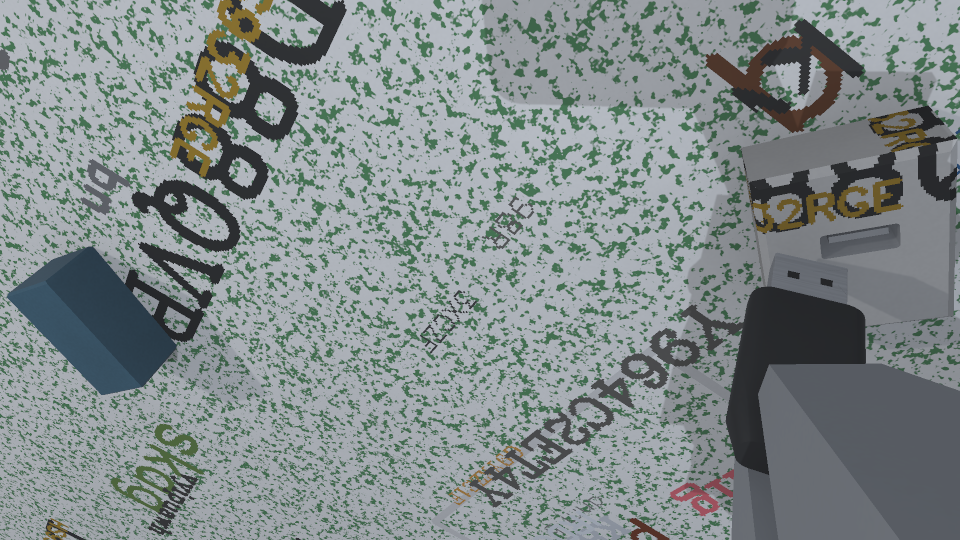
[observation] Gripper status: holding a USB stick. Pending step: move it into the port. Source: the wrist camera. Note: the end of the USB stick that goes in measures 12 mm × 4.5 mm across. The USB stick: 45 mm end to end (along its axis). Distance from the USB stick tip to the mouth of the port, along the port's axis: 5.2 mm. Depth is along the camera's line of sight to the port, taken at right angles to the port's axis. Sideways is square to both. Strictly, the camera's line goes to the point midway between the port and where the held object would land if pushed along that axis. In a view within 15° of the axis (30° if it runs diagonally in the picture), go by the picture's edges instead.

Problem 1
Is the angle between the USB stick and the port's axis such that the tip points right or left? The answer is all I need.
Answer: Right
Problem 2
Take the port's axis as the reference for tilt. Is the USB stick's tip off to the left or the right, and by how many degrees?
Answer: The right, 12°
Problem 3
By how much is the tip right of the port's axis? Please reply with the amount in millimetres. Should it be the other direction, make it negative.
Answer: -9.4
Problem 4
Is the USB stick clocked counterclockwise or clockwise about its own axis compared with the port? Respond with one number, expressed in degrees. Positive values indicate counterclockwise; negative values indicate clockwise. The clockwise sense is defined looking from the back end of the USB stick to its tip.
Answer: -21
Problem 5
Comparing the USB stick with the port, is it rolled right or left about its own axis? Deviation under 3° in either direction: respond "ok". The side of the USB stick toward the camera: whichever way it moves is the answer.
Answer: Right
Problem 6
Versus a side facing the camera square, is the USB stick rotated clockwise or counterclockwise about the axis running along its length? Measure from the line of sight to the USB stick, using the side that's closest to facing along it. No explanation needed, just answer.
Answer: Clockwise
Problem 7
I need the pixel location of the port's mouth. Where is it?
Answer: (859, 241)
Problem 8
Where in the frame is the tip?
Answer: (807, 269)
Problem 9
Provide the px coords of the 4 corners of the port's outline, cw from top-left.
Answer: (819, 236), (899, 222), (900, 247), (821, 259)
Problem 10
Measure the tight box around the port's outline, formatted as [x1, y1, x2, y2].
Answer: [819, 222, 900, 259]
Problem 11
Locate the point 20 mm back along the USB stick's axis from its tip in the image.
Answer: (801, 343)
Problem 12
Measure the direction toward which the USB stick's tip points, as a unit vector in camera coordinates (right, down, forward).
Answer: [0.41, -0.60, 0.69]
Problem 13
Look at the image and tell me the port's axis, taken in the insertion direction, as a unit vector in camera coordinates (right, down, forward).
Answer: [0.22, -0.58, 0.78]
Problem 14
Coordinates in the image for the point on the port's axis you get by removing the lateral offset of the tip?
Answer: (866, 257)
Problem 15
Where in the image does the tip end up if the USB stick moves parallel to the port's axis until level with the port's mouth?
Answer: (802, 253)
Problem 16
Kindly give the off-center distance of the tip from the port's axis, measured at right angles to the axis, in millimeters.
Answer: 9.5 mm
